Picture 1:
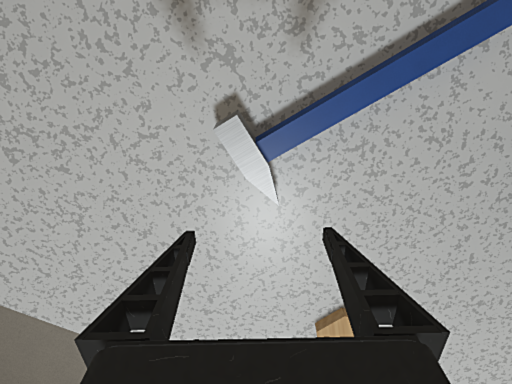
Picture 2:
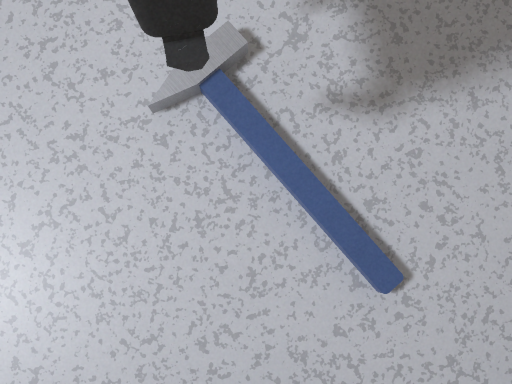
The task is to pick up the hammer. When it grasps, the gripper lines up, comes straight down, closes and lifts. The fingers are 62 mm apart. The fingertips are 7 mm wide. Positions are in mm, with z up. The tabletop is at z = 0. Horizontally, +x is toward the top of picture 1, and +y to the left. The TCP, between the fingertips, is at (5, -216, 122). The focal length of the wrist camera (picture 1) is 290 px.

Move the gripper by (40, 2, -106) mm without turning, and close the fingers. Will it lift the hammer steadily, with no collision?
No
